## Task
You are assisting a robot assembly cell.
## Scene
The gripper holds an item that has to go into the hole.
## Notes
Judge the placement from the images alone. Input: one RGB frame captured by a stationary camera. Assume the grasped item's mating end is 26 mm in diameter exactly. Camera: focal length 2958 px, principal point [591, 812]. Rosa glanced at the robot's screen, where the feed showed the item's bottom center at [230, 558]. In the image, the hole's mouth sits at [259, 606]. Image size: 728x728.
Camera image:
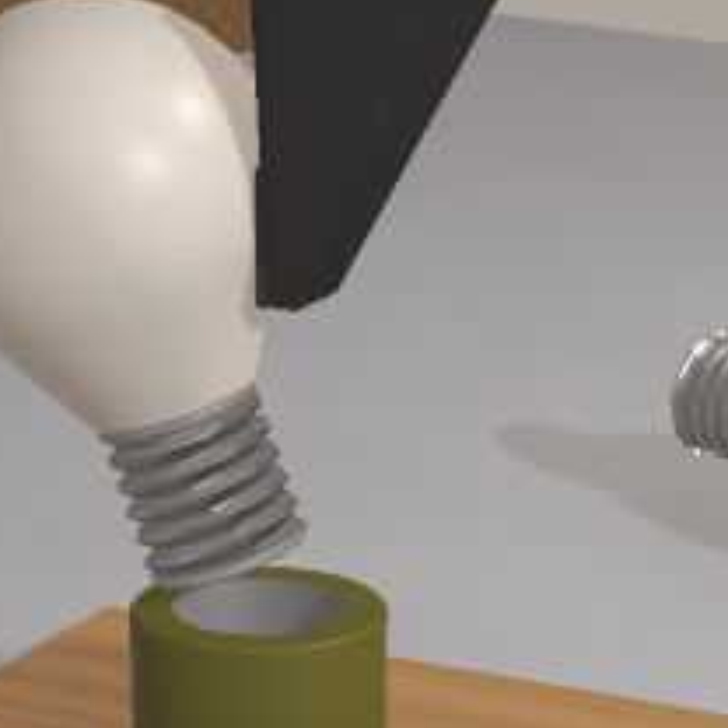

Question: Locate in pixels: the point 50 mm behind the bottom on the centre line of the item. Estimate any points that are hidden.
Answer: [119, 249]
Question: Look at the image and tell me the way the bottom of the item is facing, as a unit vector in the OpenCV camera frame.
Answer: [0.29, 0.89, 0.36]
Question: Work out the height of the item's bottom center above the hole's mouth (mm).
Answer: 7.1 mm
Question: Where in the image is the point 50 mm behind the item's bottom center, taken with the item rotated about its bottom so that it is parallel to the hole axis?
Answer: [226, 236]
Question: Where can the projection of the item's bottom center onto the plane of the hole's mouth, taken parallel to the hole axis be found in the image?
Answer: [231, 601]
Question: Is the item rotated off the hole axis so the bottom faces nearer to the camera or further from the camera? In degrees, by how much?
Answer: nearer, 3°
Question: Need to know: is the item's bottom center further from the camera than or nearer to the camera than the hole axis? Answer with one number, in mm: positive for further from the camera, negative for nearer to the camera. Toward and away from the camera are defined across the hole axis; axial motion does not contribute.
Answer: 2.1
